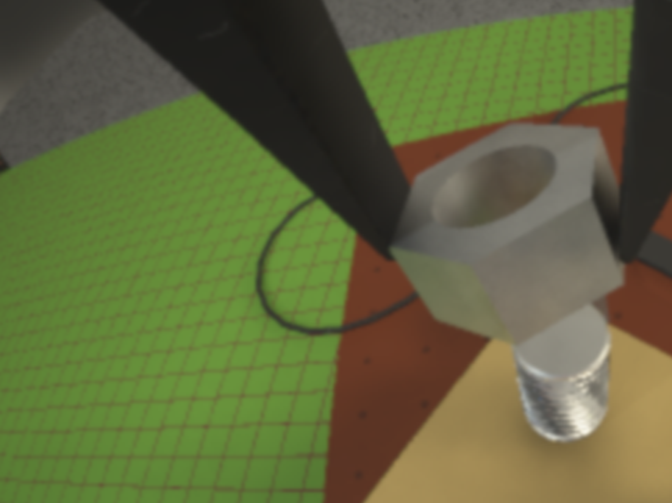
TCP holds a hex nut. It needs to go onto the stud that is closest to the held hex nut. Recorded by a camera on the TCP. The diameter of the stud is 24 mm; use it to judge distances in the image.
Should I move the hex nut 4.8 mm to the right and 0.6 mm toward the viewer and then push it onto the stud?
Not yet. Swing the hex nut's tail end 16° to the right and 12° toward the viewer, pivoting on its leading end. Then make that move, and slide it straight on.
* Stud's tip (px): (560, 334)
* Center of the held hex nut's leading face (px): (532, 263)
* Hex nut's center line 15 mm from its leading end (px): (504, 206)
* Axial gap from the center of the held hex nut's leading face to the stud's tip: 26.5 mm
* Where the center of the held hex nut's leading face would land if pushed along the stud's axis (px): (540, 334)
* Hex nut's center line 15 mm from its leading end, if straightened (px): (526, 212)
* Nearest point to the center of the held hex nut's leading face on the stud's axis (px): (556, 263)
